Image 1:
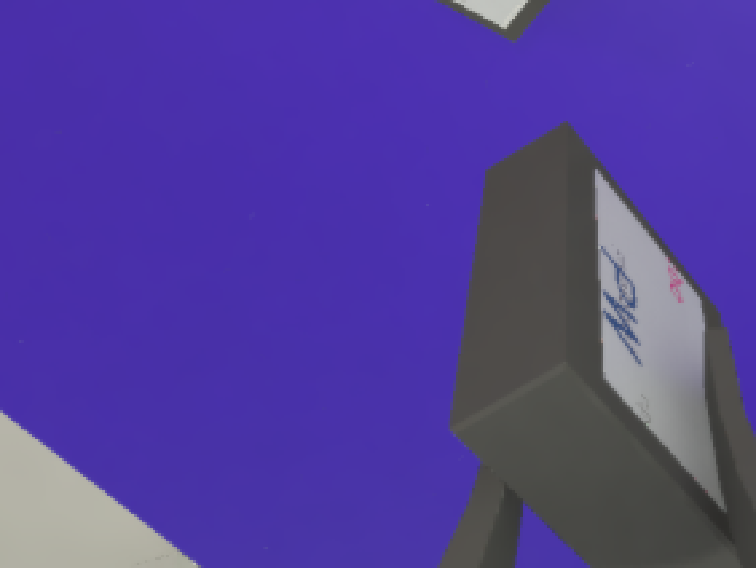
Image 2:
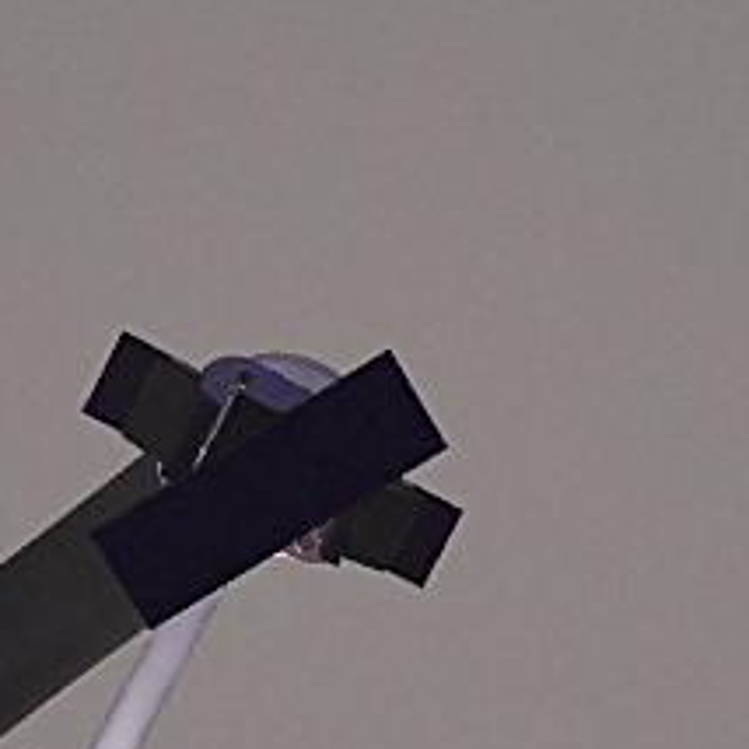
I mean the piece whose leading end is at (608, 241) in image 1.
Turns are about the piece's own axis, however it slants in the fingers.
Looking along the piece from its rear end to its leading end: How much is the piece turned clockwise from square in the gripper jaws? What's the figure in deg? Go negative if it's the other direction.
-31
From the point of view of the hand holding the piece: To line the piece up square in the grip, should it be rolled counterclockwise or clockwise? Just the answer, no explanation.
clockwise
